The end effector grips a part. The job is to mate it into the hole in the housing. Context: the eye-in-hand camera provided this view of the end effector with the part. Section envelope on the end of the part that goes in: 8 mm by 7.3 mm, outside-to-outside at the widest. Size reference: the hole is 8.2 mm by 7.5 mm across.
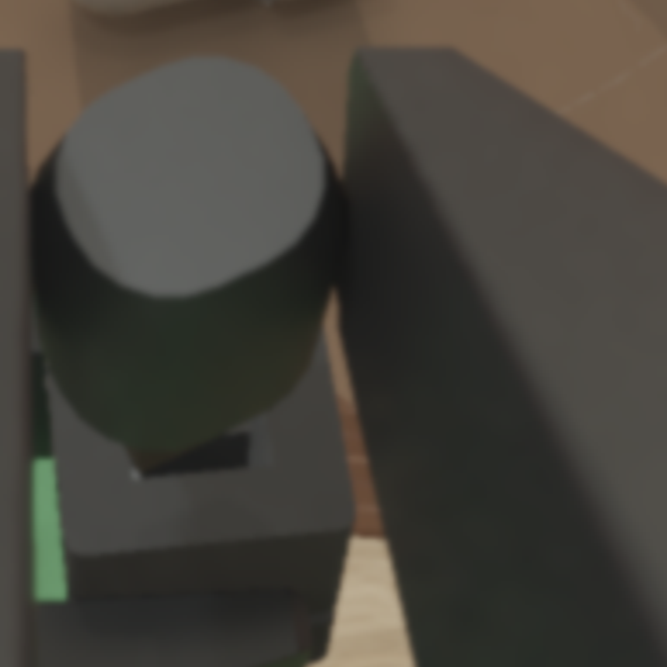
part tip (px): (174, 382)
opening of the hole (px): (195, 413)
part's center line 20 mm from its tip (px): (182, 275)
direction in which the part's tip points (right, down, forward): [0.02, 0.35, 0.94]
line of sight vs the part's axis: 14°
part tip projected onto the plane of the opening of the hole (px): (172, 477)

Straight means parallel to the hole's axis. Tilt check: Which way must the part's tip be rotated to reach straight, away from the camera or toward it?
The tip must be rotated 13° toward the camera.

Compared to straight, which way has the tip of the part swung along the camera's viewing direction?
Away from the camera

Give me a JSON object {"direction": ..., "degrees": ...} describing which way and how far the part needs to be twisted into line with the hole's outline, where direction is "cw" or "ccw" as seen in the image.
{"direction": "cw", "degrees": 20}

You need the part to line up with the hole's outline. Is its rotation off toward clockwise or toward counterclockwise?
It's off toward counterclockwise.

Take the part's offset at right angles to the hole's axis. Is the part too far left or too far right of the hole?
left

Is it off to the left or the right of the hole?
left

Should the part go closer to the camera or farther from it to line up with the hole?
Farther

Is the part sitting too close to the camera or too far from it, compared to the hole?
Too close

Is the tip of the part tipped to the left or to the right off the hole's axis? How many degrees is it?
1° left
